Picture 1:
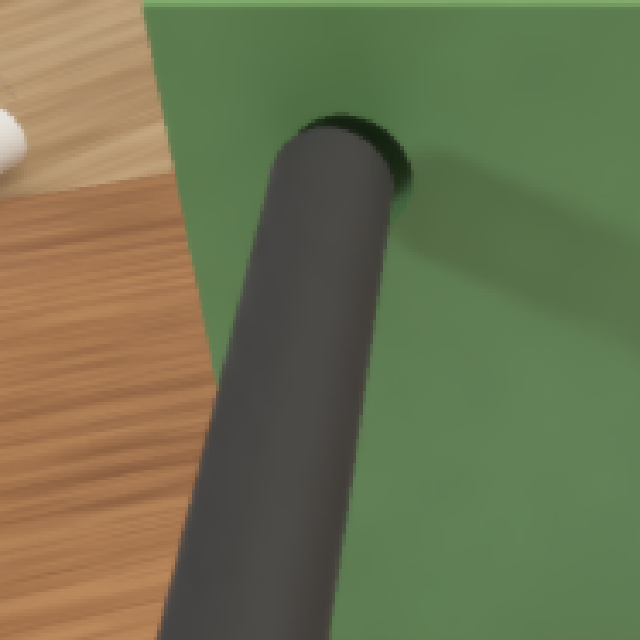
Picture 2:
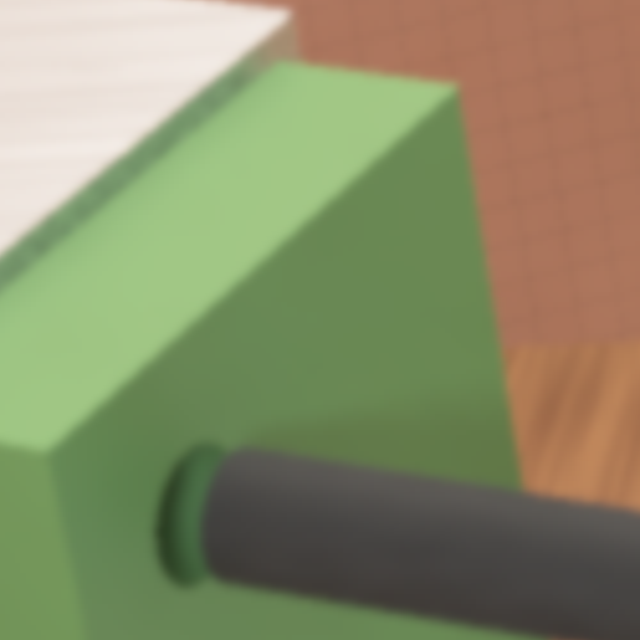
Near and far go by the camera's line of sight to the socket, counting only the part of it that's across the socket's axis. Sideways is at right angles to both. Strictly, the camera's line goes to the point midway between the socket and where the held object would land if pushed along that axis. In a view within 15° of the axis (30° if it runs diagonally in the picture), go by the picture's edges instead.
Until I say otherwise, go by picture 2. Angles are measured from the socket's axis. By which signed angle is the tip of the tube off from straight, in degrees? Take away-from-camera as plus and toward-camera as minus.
-2°
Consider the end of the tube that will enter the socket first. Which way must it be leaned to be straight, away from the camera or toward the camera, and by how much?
Away from the camera, 2°
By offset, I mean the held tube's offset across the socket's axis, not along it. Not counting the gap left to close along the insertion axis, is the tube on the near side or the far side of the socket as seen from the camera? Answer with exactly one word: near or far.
near
